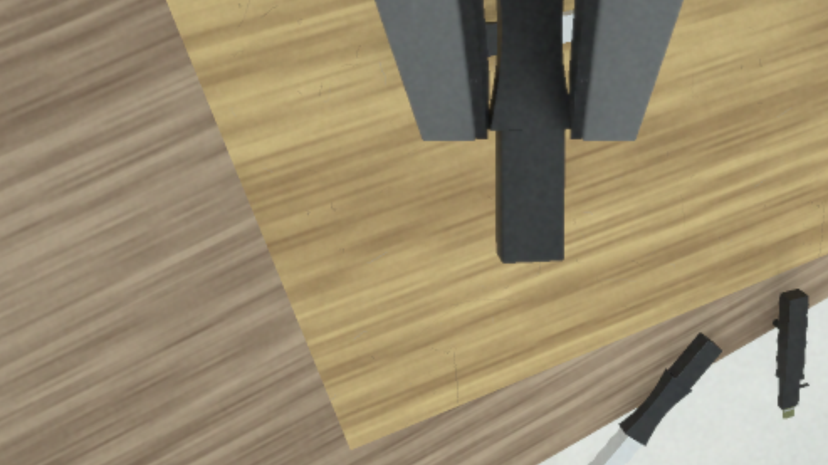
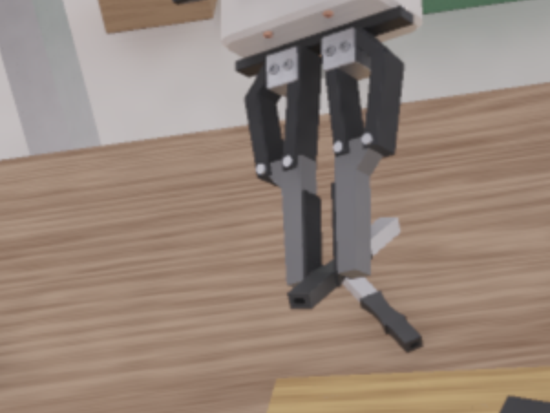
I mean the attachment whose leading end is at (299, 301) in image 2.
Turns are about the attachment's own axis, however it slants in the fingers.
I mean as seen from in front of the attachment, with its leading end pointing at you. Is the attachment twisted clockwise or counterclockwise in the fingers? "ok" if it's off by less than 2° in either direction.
clockwise
